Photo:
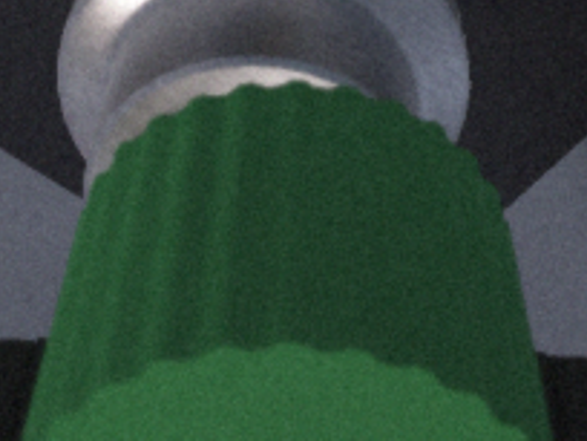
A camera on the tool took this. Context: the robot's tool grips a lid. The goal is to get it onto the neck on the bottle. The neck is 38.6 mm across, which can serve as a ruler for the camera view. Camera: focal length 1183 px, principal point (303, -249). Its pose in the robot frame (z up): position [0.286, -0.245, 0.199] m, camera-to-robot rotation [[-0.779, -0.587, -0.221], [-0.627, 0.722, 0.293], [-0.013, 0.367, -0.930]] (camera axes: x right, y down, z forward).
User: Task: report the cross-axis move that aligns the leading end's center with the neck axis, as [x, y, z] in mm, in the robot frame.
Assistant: [3.4, 2.8, 0.0]
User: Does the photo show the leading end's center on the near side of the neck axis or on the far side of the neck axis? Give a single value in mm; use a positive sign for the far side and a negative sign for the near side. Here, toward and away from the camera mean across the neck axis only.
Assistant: -0.3
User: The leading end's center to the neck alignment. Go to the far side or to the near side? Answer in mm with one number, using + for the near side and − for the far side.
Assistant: -0.3
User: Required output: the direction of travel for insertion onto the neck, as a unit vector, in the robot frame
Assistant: [0.00, 0.00, -1.00]
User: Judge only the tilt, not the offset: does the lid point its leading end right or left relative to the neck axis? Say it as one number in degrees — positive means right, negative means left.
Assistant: 0
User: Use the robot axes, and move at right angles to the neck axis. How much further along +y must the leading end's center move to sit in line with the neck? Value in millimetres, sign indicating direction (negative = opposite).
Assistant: 2.8
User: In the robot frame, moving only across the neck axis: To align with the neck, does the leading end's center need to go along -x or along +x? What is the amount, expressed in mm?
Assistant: +x, 3.4 mm
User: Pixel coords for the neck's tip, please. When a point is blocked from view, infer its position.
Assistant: (255, 205)
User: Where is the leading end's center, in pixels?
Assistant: (293, 259)
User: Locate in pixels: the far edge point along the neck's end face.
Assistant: (250, 329)
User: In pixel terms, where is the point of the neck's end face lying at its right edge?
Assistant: (420, 212)
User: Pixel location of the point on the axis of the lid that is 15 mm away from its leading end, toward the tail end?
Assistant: (290, 383)
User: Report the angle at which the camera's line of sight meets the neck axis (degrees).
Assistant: 43°
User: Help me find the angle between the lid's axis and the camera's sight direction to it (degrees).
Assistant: 45°
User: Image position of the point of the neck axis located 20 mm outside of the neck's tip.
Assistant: (244, 356)
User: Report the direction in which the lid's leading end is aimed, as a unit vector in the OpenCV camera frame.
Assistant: [0.01, -0.37, 0.93]
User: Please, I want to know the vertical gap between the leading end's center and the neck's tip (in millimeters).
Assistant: 7.9 mm
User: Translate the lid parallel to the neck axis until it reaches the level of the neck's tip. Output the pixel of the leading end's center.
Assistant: (295, 205)
